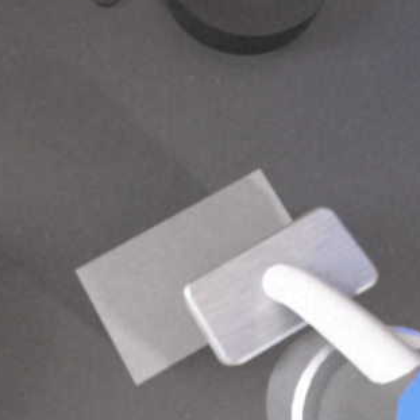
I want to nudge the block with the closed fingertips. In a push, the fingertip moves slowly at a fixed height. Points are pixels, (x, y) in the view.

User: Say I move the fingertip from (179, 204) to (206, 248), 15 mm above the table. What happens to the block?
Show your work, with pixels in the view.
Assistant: In the view, it goes mostly down.
The center of mass is at (191, 280). Projected to the push's height, it's at (186, 284).
The push's line passes right of the center of mass.
Pushing down, right of the center of mass, turns it clockwise.
Answer: It slides, and turns clockwise by about 20° (seen from above).
